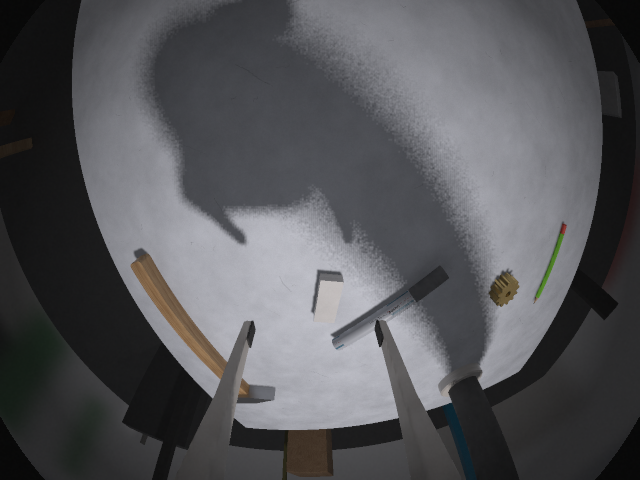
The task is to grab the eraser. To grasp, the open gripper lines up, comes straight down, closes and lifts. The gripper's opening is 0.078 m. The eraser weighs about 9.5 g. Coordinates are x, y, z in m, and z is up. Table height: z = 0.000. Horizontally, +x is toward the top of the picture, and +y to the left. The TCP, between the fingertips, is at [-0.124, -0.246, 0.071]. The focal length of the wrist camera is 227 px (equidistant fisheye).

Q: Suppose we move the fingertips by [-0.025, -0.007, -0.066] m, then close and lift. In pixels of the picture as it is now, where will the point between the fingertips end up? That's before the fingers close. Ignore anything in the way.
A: [322, 292]

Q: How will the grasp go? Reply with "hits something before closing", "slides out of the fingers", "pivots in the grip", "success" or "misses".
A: success

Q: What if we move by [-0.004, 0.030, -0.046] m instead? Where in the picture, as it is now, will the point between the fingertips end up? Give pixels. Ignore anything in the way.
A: [277, 288]

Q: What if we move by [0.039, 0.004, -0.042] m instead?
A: [308, 241]
